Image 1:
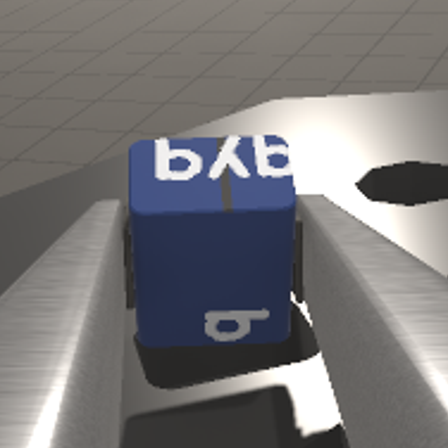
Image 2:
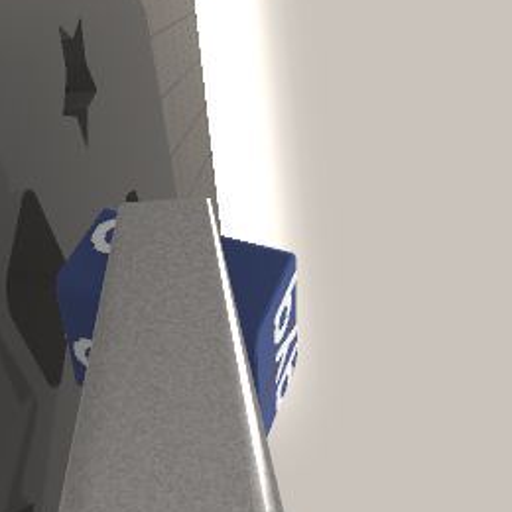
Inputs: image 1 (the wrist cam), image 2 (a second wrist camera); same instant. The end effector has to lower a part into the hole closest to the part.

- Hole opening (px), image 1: [225, 341]
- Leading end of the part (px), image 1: [211, 306]
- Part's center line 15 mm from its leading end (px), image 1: [210, 235]
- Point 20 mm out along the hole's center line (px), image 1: [210, 227]
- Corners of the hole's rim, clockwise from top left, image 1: [129, 327], [290, 293], [330, 355], [151, 395]
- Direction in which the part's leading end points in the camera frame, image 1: [0.03, 0.81, 0.59]
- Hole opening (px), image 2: [42, 290]
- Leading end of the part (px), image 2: [92, 296]
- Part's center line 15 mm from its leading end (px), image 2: [190, 325]
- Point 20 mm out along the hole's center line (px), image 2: [177, 283]
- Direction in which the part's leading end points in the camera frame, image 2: [-0.90, -0.17, 0.40]
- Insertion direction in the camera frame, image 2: [-0.98, 0.09, 0.20]
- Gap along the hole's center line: 8.2 mm
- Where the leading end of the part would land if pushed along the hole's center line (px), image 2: [36, 299]
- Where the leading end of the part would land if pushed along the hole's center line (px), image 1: [217, 352]
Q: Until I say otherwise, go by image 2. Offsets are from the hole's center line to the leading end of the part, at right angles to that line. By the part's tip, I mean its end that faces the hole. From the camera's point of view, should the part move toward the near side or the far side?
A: Toward the far side.
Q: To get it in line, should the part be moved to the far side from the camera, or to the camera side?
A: To the far side from the camera, 3.2 mm.
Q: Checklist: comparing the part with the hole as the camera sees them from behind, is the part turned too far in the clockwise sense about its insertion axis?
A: Yes
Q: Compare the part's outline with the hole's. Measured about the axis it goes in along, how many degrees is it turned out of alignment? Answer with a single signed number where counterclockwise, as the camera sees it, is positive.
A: -11 degrees
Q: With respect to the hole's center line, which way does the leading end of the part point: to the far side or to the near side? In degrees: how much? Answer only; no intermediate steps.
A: 9° to the far side
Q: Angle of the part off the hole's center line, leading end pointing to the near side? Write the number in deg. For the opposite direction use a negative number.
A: -9
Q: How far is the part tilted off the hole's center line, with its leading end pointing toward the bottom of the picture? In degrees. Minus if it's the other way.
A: -17
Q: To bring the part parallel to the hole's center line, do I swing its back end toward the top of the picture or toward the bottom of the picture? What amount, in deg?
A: 17° up
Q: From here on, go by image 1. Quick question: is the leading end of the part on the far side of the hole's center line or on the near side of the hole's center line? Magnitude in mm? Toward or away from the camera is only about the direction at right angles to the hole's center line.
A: 3.1 mm to the near side
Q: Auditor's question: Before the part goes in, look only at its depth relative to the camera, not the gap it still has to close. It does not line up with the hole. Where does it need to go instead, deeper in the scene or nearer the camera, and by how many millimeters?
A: Deeper in the scene, 3.1 mm
